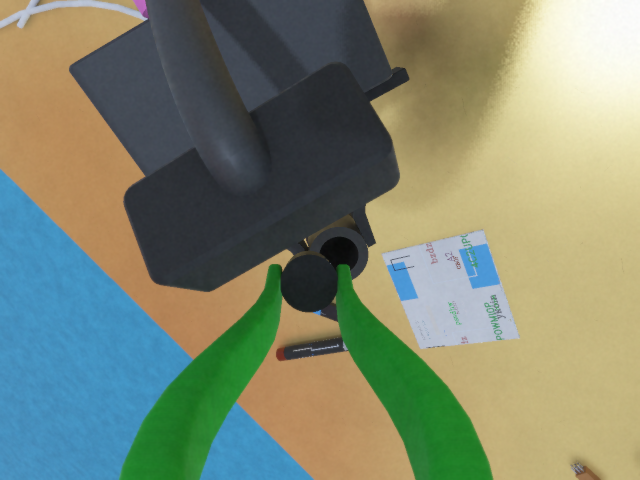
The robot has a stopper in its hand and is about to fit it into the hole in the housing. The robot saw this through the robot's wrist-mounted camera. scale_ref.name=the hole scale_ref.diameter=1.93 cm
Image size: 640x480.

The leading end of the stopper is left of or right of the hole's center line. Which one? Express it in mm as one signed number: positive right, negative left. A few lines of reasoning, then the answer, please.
Tip at (308, 268), hole at (338, 255)
Gap along the axis ≈ 27.4 mm
Pushed straight in, it lands at (307, 248)
Its miss has a component of 30.3 px left
Scale that way ≈ 2.06 px/mm
Offset = 30.3 / 2.06 = 14.7 mm
Final answer: -14.7
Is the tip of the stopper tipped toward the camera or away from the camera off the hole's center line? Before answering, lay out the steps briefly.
Tip at (308, 268)
30 mm back along its center line: (308, 279)
If it were straight, that would be at (309, 296)
The difference has a component of 16.2 px toward the camera
At about 2.62 px/mm, that's 16.2 / 2.62 = 6.2 mm
Its rear end leans asin(6.2 / 30) = 12° that way, so its tip points away from the camera
Final answer: Away
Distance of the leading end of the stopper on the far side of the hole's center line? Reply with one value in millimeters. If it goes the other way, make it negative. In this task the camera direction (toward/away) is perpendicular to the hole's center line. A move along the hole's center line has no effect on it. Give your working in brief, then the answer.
Tip at (308, 268), hole at (338, 255)
Gap along the axis ≈ 27.4 mm
Pushed straight in, it lands at (307, 248)
Its miss has a component of 11.9 px toward the camera
Scale that way ≈ 1.96 px/mm
Offset = 11.9 / 1.96 = 6.1 mm
Final answer: -6.1
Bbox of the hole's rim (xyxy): [319, 236, 358, 274]
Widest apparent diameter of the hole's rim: 40 px
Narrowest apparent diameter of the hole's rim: 37 px
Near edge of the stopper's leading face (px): (305, 252)
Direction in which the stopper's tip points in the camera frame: [-0.04, -0.07, 1.00]
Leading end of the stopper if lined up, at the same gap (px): (344, 275)
